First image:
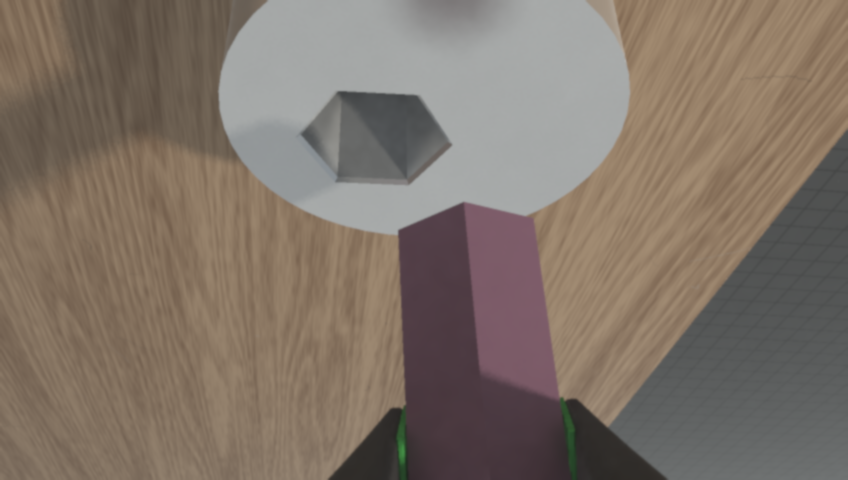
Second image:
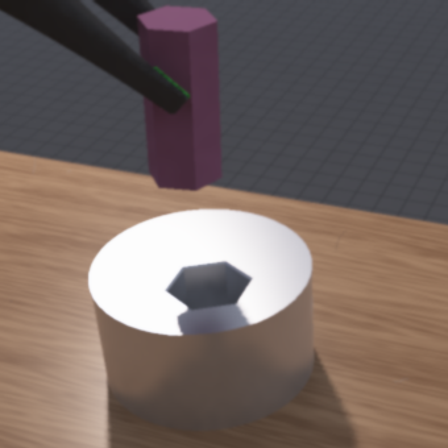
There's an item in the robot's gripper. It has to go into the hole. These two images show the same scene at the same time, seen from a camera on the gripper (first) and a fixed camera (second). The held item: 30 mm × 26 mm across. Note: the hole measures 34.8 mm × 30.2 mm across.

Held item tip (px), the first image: (467, 244)
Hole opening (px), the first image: (374, 141)
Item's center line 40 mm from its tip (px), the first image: (485, 439)
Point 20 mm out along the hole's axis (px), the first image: (373, 209)
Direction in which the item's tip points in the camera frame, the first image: [-0.05, -0.85, 0.53]
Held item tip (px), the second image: (185, 174)
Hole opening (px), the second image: (208, 284)
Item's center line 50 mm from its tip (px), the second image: (178, 53)
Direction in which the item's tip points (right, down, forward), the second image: [-0.01, 0.82, 0.57]
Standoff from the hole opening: 3.9 cm
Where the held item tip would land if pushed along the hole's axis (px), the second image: (193, 255)
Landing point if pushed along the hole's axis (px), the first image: (459, 102)
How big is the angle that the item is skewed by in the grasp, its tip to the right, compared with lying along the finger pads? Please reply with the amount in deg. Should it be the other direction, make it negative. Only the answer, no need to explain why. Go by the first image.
-2
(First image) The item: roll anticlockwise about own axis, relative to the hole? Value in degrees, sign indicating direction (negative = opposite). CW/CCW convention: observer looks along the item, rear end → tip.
-20
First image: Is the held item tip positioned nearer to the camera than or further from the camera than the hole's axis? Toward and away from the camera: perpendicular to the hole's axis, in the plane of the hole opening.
Nearer
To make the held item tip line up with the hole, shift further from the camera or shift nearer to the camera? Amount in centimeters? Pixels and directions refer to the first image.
Further, 1.3 cm
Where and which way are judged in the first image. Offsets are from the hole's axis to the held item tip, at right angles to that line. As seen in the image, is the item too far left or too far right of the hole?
Too far right
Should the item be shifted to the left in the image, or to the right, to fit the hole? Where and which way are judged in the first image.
It should be shifted to the left.
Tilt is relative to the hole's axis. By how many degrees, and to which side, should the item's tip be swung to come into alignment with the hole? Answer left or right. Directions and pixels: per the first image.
2 degrees, right
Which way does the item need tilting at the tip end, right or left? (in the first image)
Right
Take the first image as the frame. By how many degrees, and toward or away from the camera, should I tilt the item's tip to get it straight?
2 degrees, away from the camera.
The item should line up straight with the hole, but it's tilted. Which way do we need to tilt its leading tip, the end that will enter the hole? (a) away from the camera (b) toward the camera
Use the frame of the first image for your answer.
a
